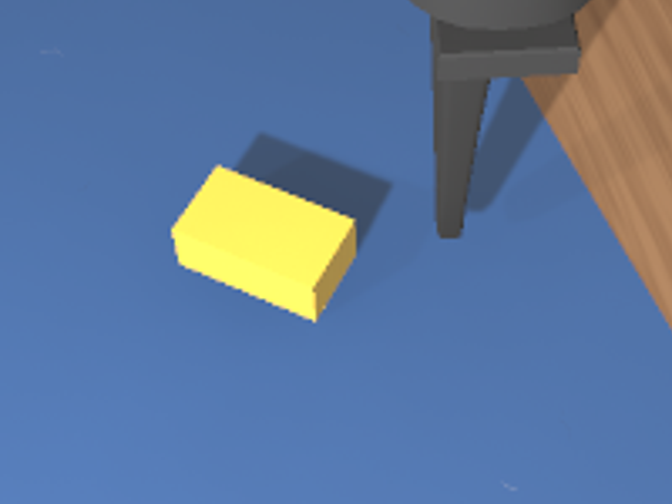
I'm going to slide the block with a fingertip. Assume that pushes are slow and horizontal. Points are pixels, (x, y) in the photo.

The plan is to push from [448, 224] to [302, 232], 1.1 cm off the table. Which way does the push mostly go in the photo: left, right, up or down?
left

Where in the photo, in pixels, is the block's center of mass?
[266, 242]

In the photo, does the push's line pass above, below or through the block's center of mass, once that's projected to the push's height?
Through it

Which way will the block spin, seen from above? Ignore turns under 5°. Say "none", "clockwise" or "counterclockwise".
none
